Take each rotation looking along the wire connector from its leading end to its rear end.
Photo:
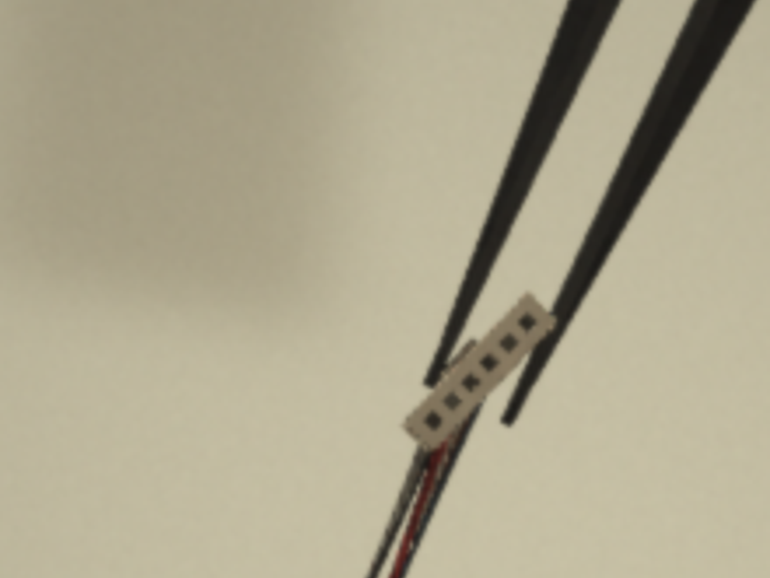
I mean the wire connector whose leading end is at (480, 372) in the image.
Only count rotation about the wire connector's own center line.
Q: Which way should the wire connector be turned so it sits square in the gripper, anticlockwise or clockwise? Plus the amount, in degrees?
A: 18° anticlockwise
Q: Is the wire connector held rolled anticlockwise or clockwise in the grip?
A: clockwise
